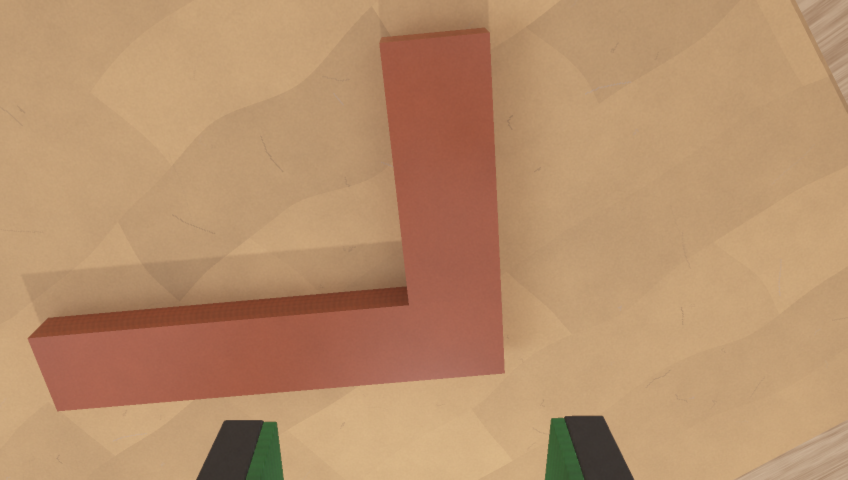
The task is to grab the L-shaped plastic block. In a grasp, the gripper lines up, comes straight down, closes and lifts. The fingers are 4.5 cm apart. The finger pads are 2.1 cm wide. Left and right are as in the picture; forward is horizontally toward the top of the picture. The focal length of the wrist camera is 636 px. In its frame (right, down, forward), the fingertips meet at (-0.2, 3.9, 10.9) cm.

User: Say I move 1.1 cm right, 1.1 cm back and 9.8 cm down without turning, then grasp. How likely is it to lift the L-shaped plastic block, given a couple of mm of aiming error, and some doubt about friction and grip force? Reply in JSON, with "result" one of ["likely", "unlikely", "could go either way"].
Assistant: {"result": "could go either way"}
